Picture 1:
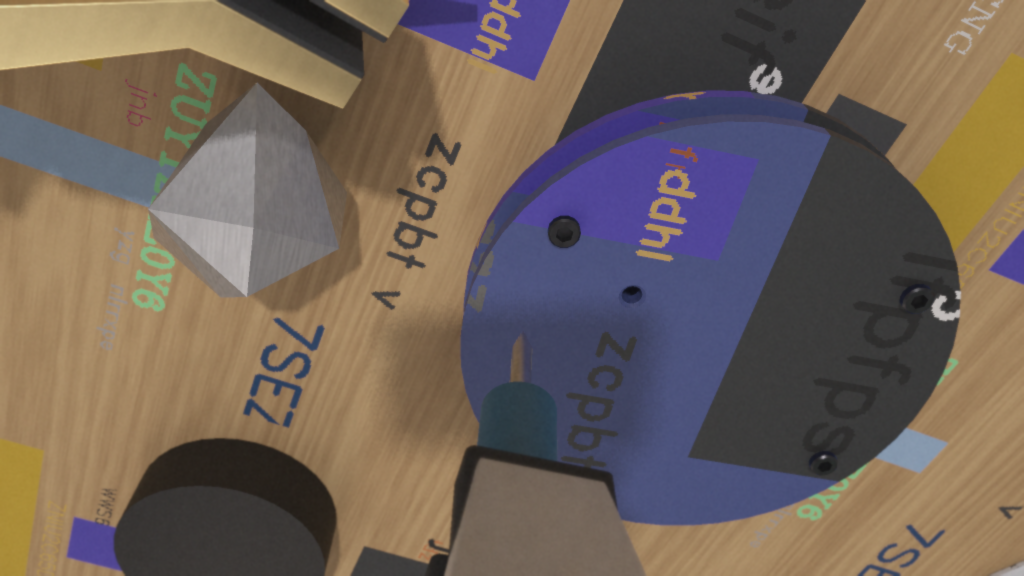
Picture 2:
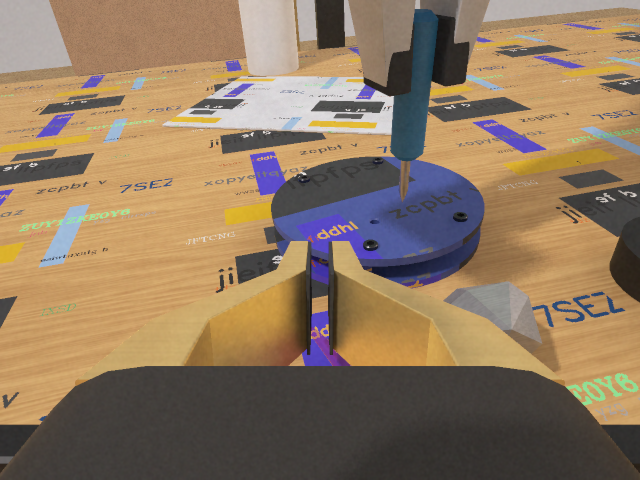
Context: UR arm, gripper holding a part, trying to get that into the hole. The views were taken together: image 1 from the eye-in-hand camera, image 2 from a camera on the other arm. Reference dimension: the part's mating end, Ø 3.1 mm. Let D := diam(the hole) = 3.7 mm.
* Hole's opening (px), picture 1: [632, 296]
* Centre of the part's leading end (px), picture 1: [523, 331]
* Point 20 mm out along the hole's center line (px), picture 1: [648, 365]
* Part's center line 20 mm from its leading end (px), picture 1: [518, 418]
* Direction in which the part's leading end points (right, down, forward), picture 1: [0.04, -0.54, 0.84]
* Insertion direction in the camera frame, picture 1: [0.00, -0.54, 0.84]
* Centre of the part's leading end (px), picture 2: [402, 202]
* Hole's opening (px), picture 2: [374, 220]
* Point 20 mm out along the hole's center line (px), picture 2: [375, 175]
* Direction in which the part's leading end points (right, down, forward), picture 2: [0.03, 0.82, 0.58]
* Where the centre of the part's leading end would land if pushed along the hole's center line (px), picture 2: [399, 246]
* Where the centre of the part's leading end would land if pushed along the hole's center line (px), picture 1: [521, 270]
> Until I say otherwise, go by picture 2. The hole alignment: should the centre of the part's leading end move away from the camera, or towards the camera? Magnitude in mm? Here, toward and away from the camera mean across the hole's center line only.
Away, 18 mm
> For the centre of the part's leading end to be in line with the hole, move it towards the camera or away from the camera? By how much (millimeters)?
Away, 18 mm
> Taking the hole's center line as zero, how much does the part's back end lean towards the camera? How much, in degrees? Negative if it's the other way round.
1
